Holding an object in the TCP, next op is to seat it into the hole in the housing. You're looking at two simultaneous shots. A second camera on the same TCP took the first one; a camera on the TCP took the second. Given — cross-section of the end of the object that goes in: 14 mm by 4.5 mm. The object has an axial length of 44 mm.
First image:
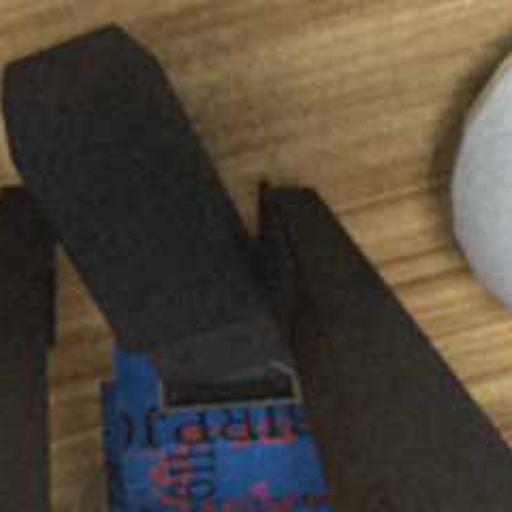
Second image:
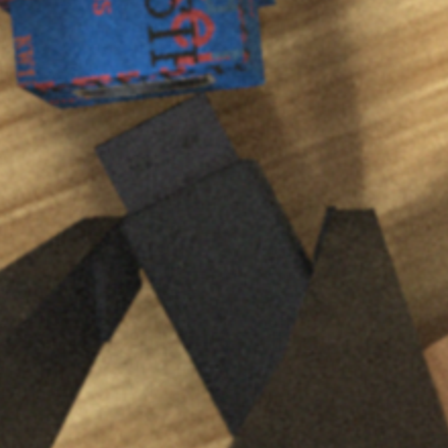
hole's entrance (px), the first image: [227, 384]
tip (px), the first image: [226, 363]
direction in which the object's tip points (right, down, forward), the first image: [0.43, 0.80, 0.41]
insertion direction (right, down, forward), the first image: [0.09, 0.81, 0.57]
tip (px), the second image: [150, 119]
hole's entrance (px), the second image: [146, 87]
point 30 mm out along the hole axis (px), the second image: [174, 346]
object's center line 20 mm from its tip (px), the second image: [232, 273]
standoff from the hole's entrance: 3.8 mm
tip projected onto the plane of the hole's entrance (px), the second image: [147, 87]
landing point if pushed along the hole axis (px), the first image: [227, 384]
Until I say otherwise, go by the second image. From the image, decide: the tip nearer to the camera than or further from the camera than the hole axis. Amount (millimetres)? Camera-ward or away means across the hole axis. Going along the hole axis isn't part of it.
0.0 mm
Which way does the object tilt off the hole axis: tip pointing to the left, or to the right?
left
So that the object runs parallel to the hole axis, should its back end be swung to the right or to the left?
left
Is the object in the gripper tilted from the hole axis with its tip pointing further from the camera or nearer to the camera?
nearer
